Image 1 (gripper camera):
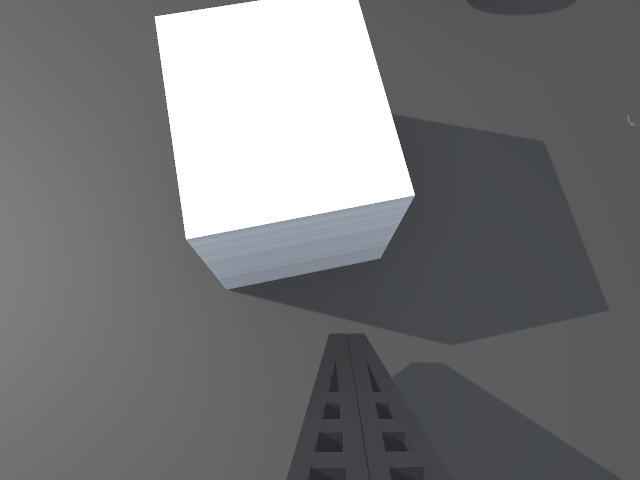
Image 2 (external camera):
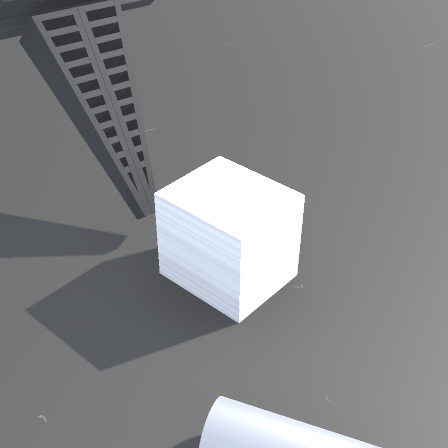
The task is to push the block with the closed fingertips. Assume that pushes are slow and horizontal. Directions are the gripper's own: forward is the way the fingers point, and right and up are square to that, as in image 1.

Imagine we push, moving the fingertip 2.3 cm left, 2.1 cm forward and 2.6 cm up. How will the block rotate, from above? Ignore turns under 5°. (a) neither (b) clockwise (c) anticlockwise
b

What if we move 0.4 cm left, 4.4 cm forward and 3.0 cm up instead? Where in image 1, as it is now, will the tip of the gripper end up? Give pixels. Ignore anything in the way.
(325, 194)

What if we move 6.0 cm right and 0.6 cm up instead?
(577, 335)
